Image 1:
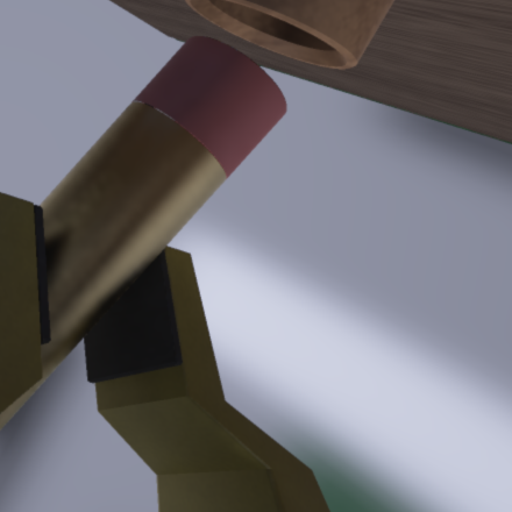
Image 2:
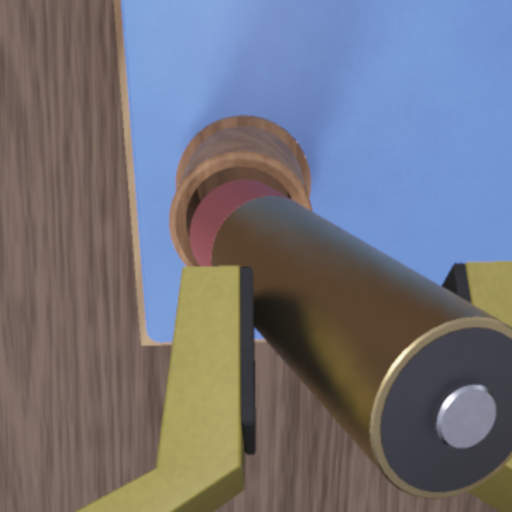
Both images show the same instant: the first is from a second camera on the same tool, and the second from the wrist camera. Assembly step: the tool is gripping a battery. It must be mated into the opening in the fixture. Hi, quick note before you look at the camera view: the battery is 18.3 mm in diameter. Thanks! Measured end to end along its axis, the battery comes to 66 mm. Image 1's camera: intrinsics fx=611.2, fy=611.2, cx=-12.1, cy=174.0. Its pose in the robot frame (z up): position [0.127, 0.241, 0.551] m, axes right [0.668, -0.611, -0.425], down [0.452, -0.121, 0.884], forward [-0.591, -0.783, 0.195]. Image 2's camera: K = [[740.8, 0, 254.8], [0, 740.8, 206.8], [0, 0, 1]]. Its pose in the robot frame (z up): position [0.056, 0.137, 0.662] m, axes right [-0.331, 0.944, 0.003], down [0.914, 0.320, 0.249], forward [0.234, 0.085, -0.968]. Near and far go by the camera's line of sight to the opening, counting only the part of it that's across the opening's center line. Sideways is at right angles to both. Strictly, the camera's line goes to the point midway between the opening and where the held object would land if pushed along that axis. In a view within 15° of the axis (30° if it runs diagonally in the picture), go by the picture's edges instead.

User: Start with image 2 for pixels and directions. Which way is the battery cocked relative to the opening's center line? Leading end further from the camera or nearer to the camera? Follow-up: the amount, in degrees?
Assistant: Further, 2°
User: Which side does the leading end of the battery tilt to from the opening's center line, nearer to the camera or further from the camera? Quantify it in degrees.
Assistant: Further, 2°
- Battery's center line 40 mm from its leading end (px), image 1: (61, 270)
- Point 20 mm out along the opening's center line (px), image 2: (239, 258)
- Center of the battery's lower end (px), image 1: (235, 75)
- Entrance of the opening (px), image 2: (241, 223)
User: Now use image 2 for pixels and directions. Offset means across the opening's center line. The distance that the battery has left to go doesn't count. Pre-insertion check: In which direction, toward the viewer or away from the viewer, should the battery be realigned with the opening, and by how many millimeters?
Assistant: Away from the viewer, 1 mm
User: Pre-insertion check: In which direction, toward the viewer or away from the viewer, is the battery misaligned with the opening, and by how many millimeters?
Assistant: Toward the viewer, 1 mm
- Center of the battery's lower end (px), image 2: (240, 230)
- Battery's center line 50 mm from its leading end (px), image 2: (381, 346)
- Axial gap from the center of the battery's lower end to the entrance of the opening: 7 mm
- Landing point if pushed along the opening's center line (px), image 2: (241, 219)
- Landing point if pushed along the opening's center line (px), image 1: (260, 31)
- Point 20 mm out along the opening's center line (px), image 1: (198, 151)
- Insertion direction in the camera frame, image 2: [0.00, -0.25, 0.97]
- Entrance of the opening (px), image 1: (264, 31)
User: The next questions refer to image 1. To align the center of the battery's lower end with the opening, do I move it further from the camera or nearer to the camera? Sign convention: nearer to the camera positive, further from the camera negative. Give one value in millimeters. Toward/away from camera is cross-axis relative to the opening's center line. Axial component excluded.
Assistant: 0
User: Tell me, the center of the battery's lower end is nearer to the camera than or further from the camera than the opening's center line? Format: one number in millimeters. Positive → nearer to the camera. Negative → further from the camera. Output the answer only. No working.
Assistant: 0
